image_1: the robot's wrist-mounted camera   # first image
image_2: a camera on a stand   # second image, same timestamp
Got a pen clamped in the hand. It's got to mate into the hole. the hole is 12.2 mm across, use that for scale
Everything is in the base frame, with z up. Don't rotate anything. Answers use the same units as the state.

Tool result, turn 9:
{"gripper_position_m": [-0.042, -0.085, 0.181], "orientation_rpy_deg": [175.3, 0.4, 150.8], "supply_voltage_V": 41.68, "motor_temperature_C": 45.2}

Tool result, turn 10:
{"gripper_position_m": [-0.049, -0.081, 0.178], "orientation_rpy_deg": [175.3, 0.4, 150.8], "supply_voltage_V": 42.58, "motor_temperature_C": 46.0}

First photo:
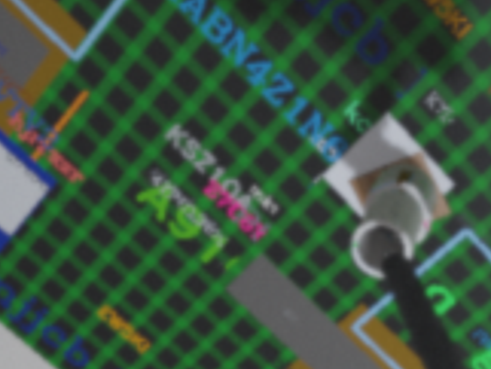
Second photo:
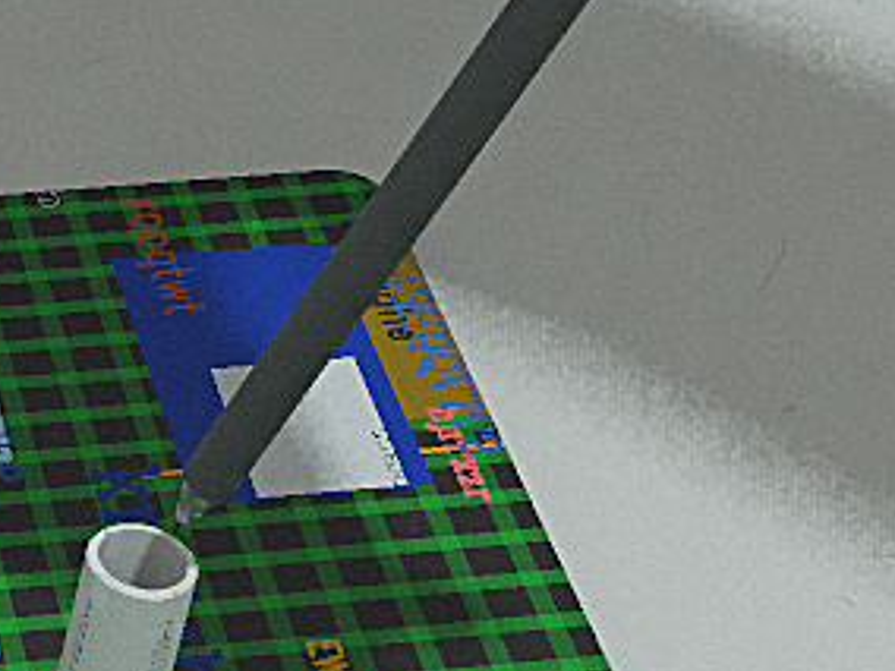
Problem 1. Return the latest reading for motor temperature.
46.0 C
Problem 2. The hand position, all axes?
[-0.049, -0.081, 0.178]
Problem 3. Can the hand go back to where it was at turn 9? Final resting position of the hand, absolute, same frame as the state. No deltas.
[-0.042, -0.085, 0.181]
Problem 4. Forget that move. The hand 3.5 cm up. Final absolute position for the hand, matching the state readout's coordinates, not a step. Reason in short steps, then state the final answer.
Now at [-0.049, -0.081, 0.178]
Move by [0.000, 0.000, 0.035]
x: -0.049 + 0.000 = -0.049
y: -0.081 + 0.000 = -0.081
z: 0.178 + 0.035 = 0.213
=> [-0.049, -0.081, 0.213]
